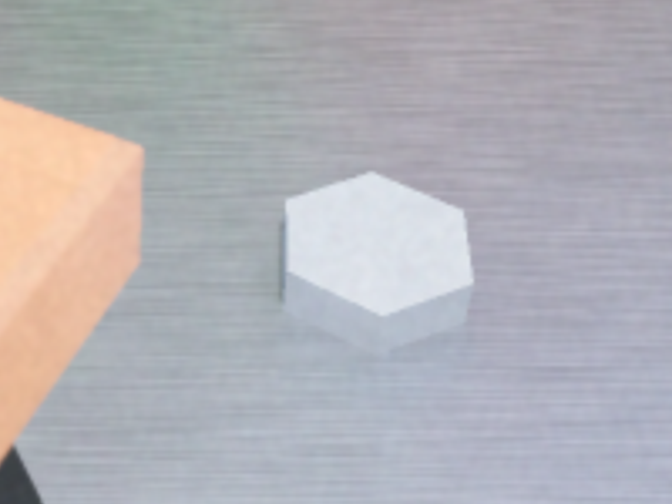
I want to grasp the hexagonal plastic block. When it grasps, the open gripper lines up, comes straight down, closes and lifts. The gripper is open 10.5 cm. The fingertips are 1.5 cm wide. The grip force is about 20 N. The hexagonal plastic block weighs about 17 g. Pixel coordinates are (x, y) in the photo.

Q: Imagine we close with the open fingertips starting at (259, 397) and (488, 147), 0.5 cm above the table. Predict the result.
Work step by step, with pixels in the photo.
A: Way in: clear.
The fingers overlap it by 0.8 cm from their tips.
Width at the pads: 4.1 cm
Once gripped, the pads press on it head-on.
Weight: about 17 g
Center of mass: (373, 260), 0.2 cm horizontally from the middle of where it's gripped
The pads can hold that.
Answer: It's held firmly, and lifts cleanly.
